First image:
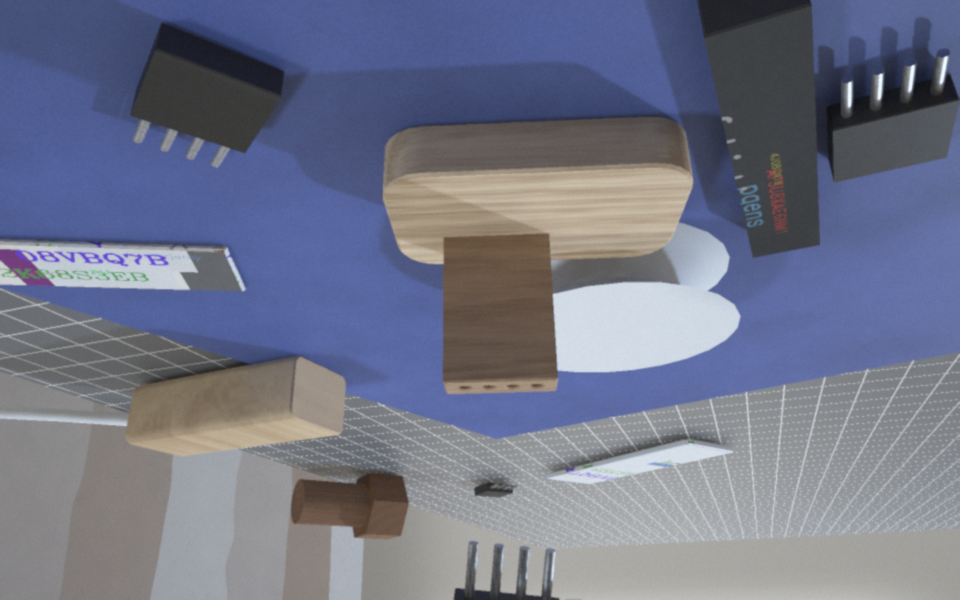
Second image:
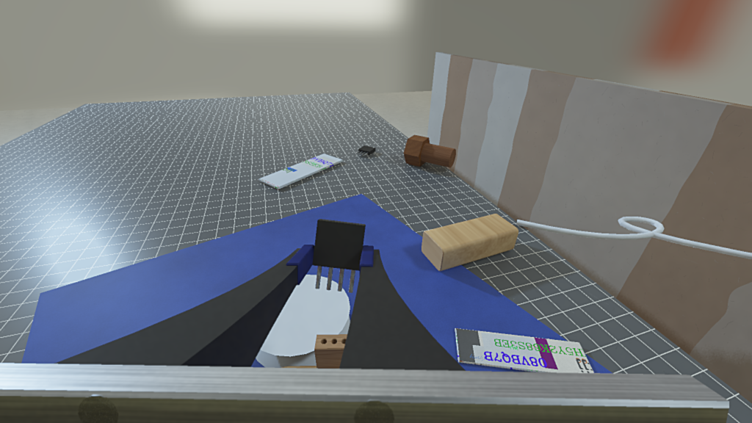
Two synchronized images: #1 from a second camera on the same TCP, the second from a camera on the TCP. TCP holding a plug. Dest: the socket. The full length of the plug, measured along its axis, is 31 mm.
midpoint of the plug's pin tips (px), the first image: [512, 546]
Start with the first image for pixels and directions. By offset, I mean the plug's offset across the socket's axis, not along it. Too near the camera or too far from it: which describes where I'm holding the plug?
Too far from it.
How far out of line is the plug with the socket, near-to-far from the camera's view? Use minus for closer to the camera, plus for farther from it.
+3.2 mm
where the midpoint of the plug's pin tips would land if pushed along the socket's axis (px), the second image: [337, 335]
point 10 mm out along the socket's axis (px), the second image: [338, 327]
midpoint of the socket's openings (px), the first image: [500, 387]
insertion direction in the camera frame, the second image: [-0.02, 0.86, 0.52]
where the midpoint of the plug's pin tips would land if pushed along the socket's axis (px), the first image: [507, 391]
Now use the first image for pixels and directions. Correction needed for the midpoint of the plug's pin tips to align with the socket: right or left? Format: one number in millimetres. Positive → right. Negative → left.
-1.3
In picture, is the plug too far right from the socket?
Yes
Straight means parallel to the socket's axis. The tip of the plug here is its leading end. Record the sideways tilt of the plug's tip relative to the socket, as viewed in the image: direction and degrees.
Right, 7°
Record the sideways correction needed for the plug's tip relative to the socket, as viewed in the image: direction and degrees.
Left, 7°
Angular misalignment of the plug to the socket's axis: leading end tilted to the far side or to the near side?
near side
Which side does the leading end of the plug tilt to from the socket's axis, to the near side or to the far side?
near side
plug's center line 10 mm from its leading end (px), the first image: [507, 595]
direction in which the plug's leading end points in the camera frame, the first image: [0.08, -0.99, -0.08]
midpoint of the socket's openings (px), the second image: [339, 341]
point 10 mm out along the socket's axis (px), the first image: [502, 433]
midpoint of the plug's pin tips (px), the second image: [334, 290]
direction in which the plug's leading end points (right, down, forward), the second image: [-0.12, 0.99, 0.04]
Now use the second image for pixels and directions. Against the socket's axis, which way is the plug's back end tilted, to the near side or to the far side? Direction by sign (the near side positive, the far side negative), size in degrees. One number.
-27
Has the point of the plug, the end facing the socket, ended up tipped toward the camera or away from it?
Toward the camera
